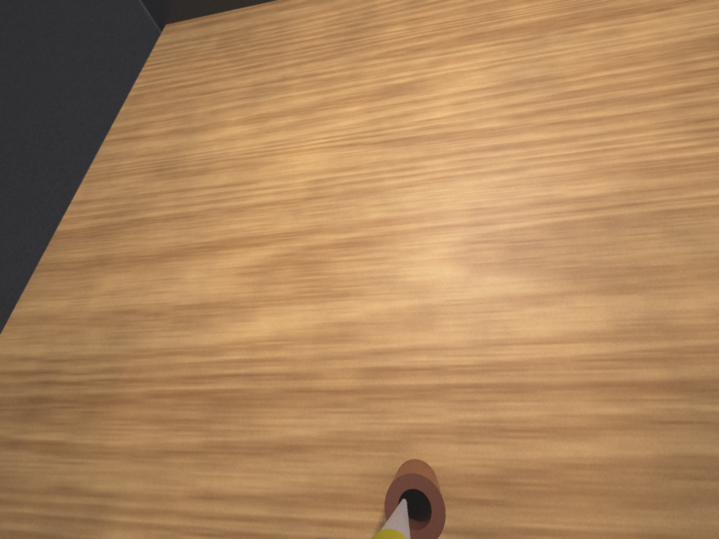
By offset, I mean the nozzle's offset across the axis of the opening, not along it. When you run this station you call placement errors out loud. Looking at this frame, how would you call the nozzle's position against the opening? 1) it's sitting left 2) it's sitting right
1
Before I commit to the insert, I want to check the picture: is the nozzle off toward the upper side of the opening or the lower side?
It's off toward the upper side in the picture.
